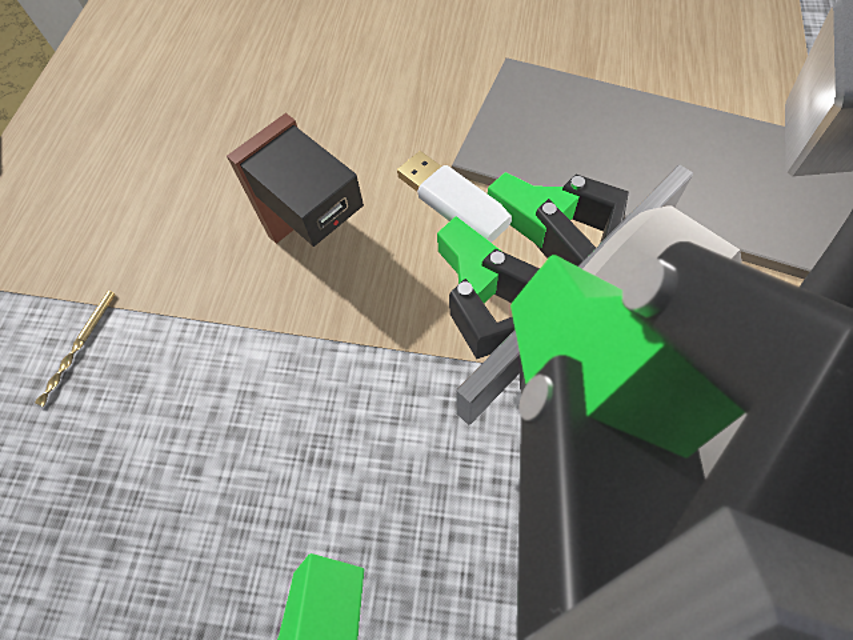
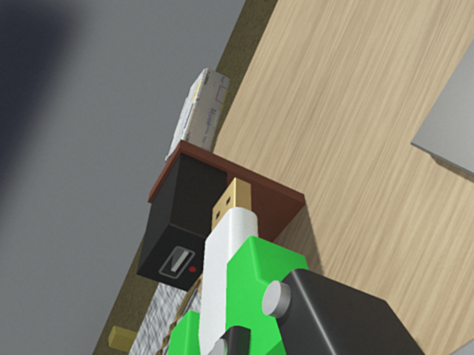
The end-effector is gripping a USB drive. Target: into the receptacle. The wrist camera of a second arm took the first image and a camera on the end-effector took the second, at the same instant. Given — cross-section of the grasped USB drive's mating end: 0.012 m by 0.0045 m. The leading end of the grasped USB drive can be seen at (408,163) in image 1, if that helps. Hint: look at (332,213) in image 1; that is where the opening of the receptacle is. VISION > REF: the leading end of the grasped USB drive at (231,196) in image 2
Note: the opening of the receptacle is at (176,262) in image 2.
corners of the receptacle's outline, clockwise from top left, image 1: (317,220), (344,198), (346,207), (320,228)
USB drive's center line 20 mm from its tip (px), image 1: (448,193)
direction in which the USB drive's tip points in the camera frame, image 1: [-0.71, -0.61, 0.34]
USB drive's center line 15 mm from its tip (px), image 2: (230,239)
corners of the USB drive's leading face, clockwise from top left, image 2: (235,176), (251,183), (227,214), (212,208)
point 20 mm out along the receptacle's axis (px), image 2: (168,320)
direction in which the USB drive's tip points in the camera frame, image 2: [0.00, -0.62, 0.79]
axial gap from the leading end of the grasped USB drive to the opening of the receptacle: 4.0 mm
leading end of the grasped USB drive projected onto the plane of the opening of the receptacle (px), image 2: (231,186)
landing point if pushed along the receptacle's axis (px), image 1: (401,158)

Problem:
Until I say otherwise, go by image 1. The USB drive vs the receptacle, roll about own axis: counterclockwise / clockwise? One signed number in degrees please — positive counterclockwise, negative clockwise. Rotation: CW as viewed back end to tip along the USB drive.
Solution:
0

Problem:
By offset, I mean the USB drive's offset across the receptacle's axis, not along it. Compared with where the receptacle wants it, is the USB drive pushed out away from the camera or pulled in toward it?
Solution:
Pushed out

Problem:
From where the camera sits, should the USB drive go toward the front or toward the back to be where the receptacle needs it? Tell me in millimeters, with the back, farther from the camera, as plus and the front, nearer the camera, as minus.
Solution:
-14.2 mm

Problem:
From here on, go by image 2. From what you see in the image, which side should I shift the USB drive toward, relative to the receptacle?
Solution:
The left
